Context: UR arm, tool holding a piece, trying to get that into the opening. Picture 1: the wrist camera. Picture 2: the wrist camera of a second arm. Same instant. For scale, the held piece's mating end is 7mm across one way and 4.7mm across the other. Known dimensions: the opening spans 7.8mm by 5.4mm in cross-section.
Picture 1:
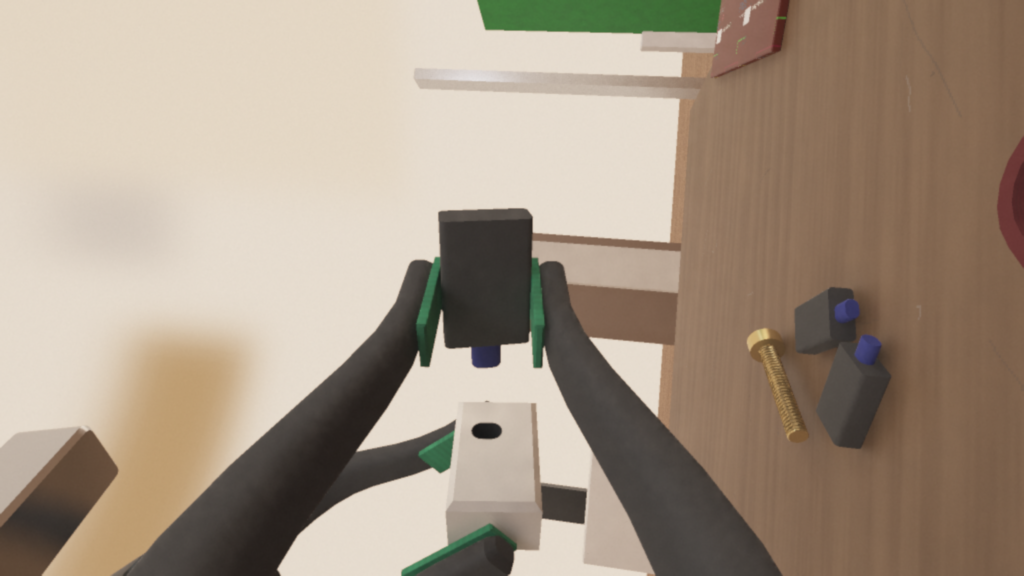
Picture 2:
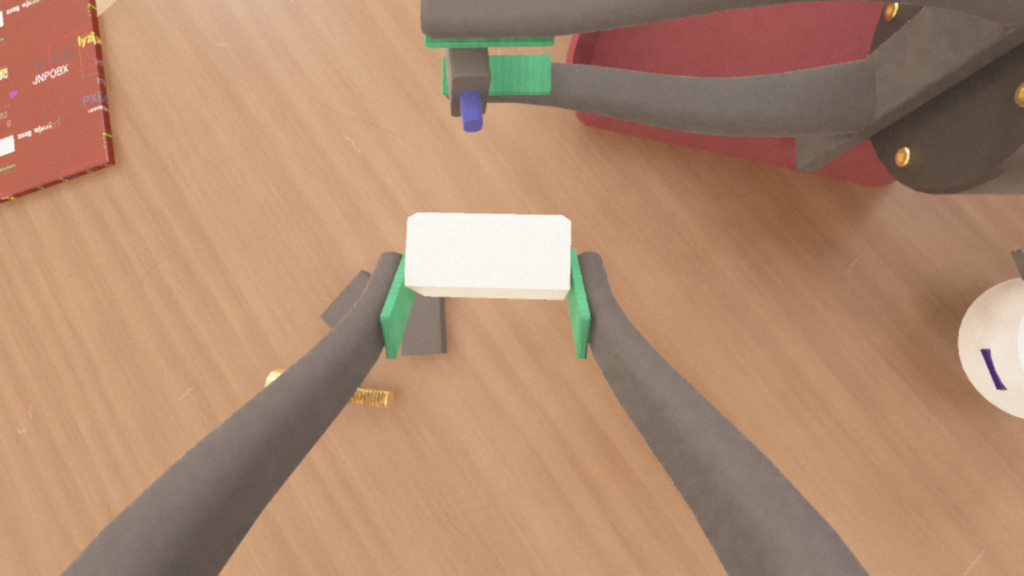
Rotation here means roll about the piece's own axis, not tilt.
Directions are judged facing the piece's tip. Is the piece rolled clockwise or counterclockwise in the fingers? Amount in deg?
clockwise, 9.7°
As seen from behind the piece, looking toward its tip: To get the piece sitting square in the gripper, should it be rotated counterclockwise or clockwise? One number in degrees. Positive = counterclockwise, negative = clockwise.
-9.7
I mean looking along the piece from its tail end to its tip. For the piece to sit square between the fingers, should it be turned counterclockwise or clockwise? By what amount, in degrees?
clockwise, 9.7°
